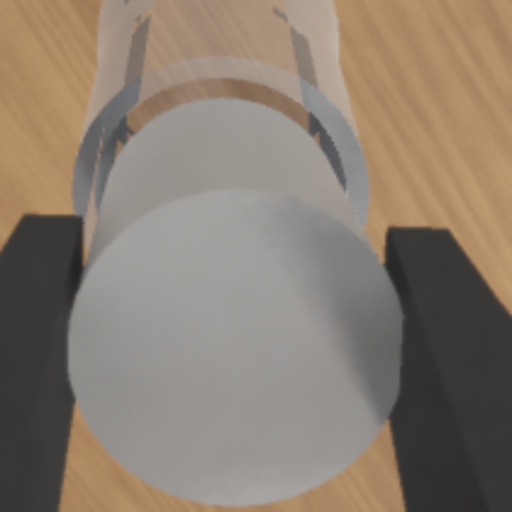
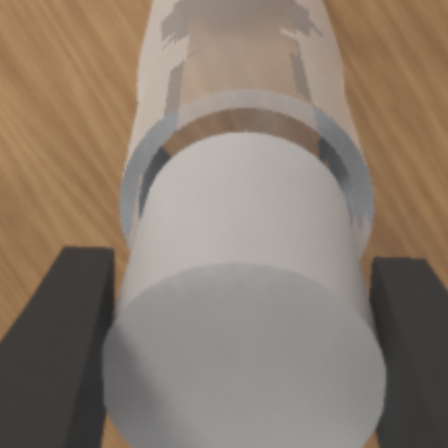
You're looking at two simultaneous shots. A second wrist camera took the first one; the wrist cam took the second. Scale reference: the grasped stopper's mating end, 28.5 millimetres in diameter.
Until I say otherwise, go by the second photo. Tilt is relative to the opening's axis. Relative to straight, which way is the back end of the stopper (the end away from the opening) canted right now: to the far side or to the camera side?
Far side
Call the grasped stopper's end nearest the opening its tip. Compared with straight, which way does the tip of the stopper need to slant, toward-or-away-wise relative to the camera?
Away from the camera
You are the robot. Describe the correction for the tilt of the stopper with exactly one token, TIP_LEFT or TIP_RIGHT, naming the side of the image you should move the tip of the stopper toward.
TIP_LEFT
